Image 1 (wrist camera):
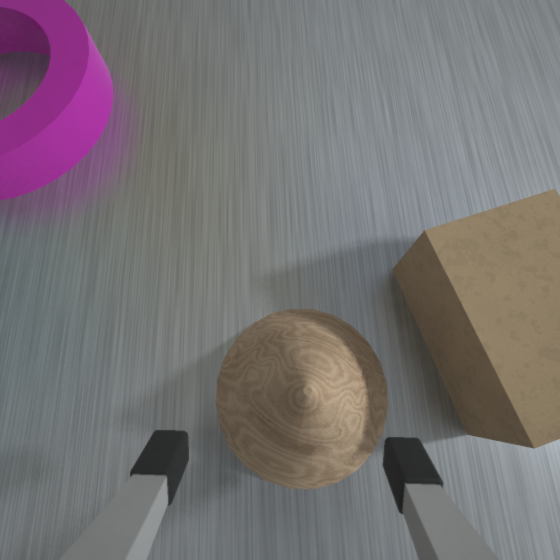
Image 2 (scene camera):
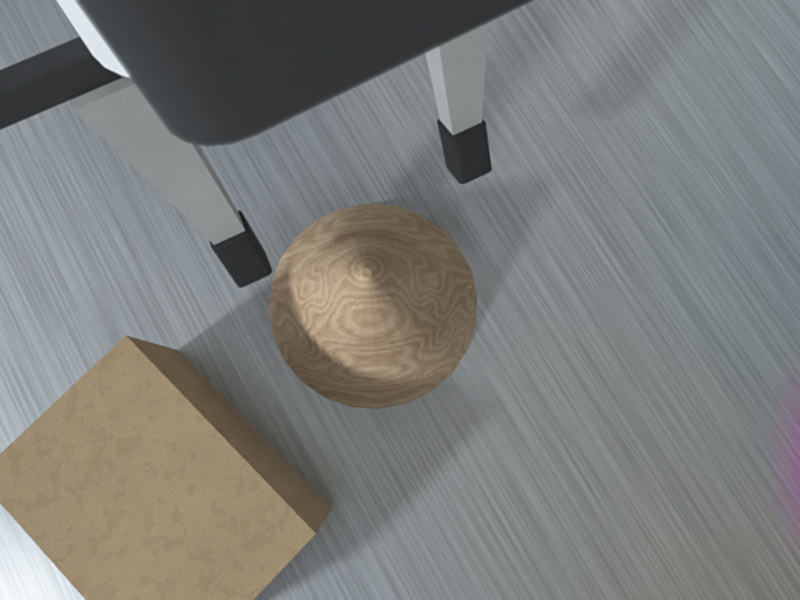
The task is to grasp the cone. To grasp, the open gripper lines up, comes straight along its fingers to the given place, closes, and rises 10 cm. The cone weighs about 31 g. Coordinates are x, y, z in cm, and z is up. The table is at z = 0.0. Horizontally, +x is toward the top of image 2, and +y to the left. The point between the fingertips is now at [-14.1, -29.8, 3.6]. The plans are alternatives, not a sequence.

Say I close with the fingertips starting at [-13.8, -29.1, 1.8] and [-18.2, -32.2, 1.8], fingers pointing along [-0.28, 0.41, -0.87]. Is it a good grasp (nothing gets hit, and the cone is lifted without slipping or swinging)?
No.

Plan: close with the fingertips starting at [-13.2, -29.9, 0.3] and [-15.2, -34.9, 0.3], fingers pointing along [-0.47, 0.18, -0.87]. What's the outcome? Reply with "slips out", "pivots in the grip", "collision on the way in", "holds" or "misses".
collision on the way in
